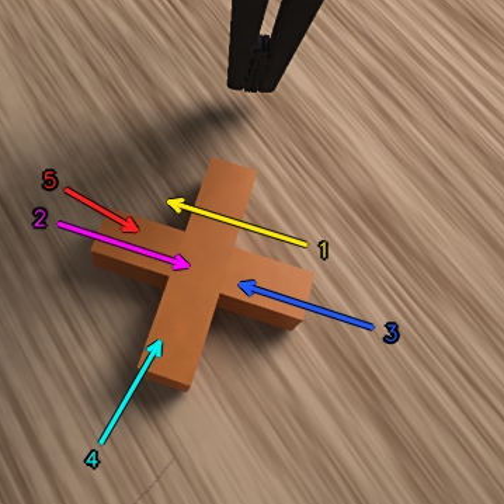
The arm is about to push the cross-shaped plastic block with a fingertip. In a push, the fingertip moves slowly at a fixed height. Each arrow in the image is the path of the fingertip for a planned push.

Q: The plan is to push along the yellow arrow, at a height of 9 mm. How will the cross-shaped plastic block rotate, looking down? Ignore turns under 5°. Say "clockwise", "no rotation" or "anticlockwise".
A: anticlockwise
